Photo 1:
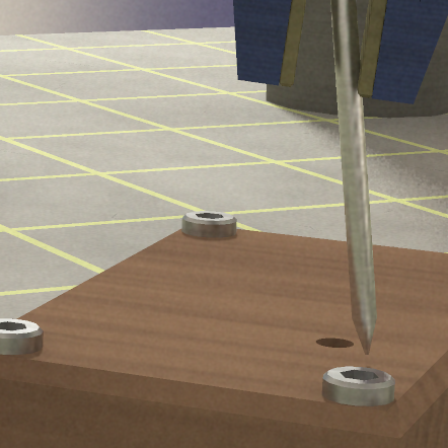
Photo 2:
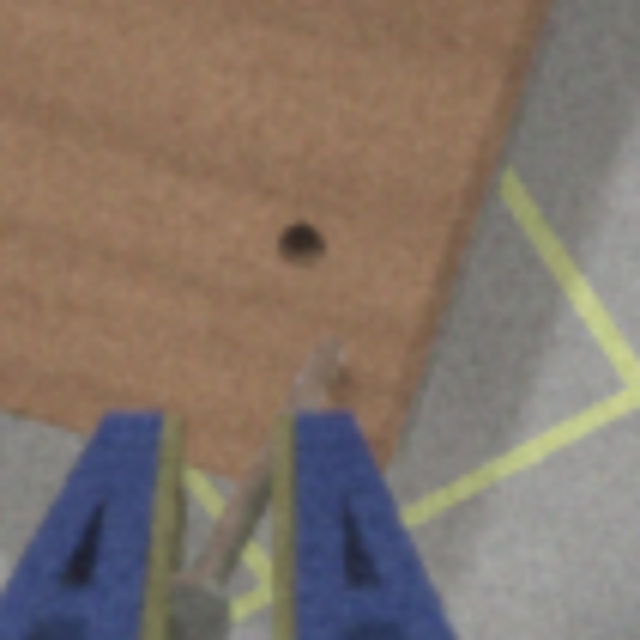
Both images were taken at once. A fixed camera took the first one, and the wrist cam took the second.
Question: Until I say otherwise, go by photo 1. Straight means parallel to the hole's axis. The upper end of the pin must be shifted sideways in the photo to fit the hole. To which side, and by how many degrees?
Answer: Right, 7°

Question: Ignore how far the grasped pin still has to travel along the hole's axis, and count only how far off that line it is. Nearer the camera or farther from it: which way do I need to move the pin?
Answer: Farther from it.

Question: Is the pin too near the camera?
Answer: Yes

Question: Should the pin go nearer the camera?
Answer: No

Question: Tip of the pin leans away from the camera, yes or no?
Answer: No

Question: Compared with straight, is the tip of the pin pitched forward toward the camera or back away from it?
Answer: The tip is pitched forward toward the camera.

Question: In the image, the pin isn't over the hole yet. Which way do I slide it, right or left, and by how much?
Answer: Left, 3.3 mm

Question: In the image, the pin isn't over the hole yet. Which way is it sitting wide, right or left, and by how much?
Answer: Right, 3.3 mm
